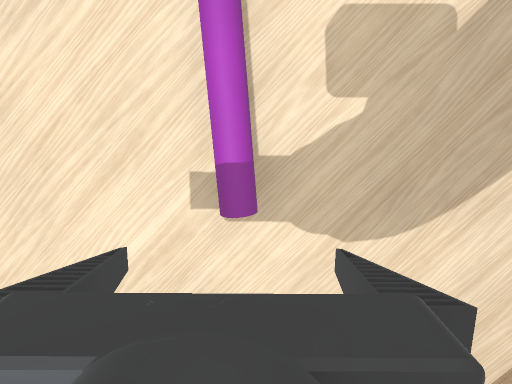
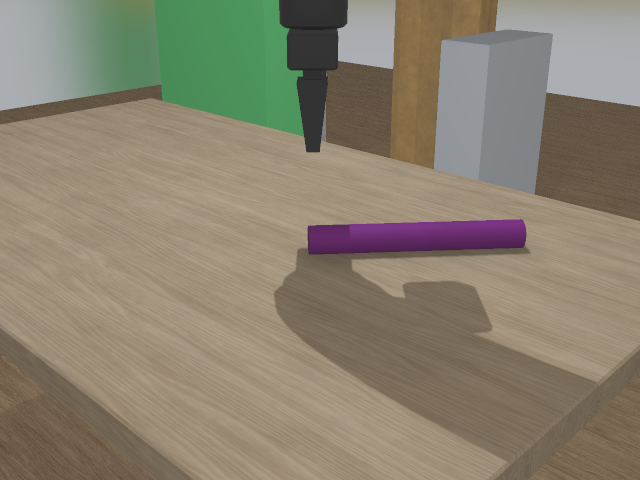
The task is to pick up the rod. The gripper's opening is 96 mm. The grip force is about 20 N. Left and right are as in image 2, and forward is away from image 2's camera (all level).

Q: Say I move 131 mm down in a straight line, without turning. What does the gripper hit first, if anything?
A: The table
